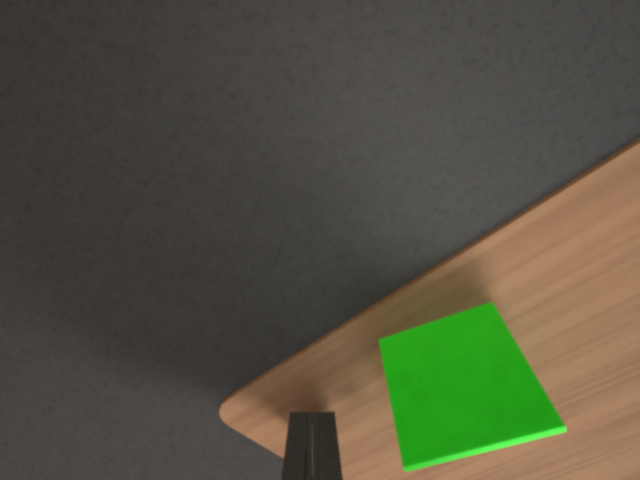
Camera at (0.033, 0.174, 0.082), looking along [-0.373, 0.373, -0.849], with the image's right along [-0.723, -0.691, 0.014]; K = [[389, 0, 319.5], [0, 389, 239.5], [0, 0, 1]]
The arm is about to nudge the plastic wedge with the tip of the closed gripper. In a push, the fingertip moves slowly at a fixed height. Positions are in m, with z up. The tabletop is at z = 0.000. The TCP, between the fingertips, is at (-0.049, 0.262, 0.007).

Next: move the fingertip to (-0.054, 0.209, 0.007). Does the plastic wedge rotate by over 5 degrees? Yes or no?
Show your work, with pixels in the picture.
The push goes from (312, 431) to (453, 356).
In the picture, it goes mostly right.
The center of mass is at (467, 405). Projected to the push's height, it's at (461, 389).
The push's line passes above the center of mass.
Pushing right, above the center of mass, turns it clockwise.
Answer: Yes

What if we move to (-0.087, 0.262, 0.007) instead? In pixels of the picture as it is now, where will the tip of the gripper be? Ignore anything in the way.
(388, 473)

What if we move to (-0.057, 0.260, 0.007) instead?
(333, 437)

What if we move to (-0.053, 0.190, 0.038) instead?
(576, 427)
